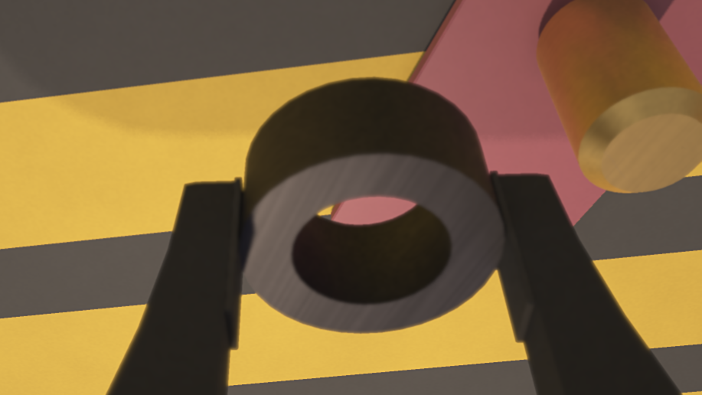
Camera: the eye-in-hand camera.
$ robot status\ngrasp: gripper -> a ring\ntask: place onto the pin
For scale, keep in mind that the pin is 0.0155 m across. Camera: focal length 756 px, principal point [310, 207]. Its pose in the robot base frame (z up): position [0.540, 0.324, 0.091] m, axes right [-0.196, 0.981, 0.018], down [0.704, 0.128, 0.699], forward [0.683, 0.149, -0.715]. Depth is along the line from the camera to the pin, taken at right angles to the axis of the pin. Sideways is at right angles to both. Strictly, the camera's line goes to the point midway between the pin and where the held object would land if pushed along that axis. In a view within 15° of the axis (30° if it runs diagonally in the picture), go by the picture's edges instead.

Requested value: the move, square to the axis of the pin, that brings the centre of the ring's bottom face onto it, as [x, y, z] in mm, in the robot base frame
[-7.5, 31.8, 0.0]
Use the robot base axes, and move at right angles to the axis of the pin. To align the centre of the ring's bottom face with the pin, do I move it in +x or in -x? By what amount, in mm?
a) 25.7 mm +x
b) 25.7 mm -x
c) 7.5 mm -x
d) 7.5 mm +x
c
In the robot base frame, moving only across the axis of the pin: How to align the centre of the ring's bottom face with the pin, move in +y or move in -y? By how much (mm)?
+y, 31.8 mm
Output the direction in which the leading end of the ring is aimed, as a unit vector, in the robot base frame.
[0.00, 0.00, -1.00]
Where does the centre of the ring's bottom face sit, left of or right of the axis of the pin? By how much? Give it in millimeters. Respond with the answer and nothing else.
left, 30.6 mm
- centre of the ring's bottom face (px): [363, 174]
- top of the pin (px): [654, 154]
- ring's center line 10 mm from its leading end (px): [369, 239]
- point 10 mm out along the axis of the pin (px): [687, 217]
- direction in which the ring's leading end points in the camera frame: [-0.02, -0.70, 0.72]
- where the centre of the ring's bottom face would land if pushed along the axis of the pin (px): [362, 166]
